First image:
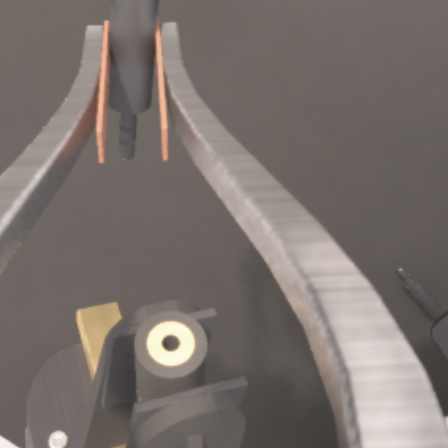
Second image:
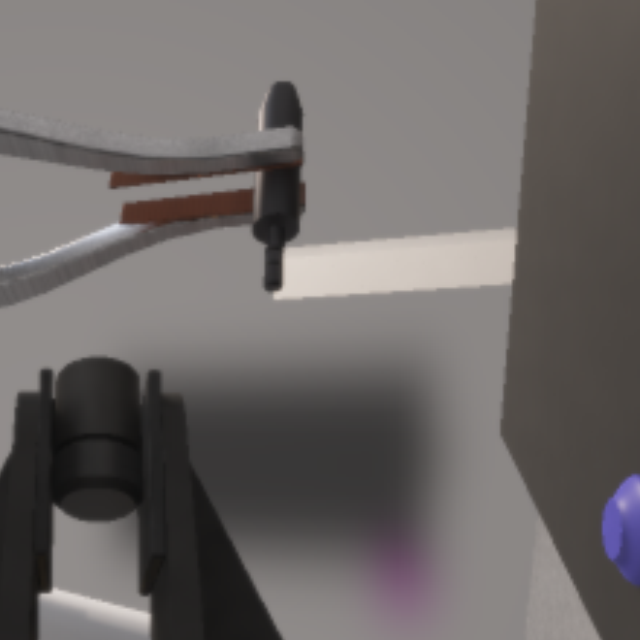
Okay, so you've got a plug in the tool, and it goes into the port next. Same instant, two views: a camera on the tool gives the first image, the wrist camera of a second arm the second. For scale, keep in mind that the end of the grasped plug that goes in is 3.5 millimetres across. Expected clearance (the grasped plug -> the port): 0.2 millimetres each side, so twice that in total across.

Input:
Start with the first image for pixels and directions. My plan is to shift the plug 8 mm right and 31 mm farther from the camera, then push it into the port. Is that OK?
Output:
Not yet. That move goes the wrong way. Tilt the plug's back end 4 deg left and 9 deg closer to the camera, pivoting on its leading end. Shift the plug 8 mm right and 31 mm closer to the camera. Then slide it straight in.
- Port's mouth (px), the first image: [170, 343]
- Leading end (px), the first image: [126, 156]
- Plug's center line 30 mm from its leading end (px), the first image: [133, 32]
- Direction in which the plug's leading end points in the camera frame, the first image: [-0.07, 0.86, 0.50]
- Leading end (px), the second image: [273, 288]
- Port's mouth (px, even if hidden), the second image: [97, 382]
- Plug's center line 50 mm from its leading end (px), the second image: [281, 95]
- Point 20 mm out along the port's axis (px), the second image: [97, 296]
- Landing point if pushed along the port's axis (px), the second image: [287, 382]
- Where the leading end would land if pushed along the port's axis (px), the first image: [129, 221]
